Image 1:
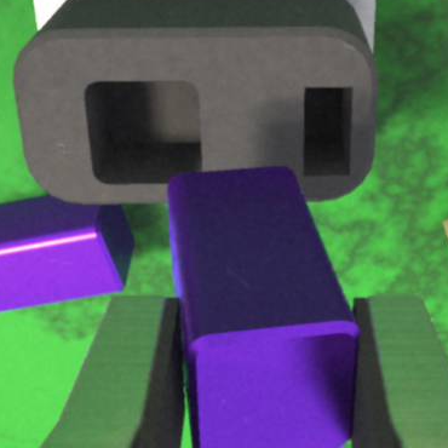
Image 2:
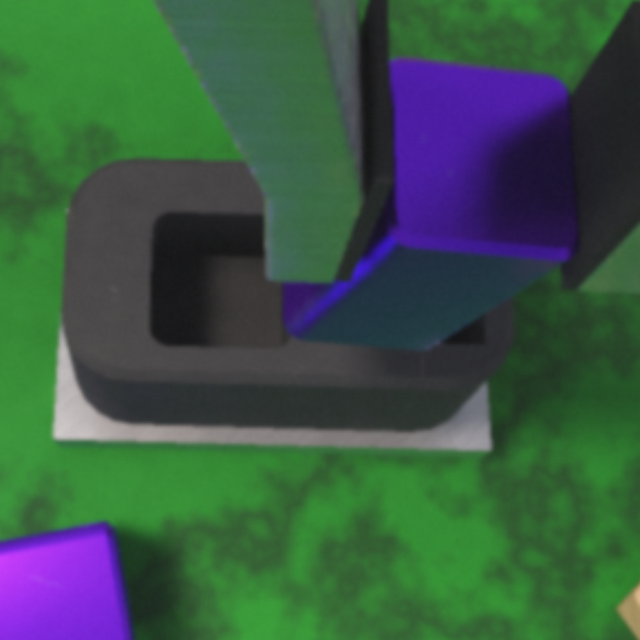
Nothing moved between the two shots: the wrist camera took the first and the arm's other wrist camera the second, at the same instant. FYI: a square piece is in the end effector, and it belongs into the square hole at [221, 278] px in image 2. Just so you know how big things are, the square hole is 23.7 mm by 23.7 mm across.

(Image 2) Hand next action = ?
Swing the square piece's back end 9.8° left, pivoting on its leading end. Shift the square piece 20.4 mm left and 1.6 mm farther from the camera. Then slide it straight in.
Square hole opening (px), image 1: (144, 134)
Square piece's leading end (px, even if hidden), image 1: (232, 221)
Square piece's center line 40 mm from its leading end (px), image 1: (268, 369)
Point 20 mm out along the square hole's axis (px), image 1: (130, 177)
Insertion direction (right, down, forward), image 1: [0.00, -0.43, 0.90]
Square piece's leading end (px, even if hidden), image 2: (359, 270)
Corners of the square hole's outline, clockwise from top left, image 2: (152, 211), (291, 214), (293, 349), (148, 345)
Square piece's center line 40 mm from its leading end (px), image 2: (463, 173)
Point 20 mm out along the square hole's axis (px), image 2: (226, 236)
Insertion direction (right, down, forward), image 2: [0.00, 0.36, 0.93]
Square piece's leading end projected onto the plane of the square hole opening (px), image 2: (337, 320)
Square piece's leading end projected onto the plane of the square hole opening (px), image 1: (236, 162)
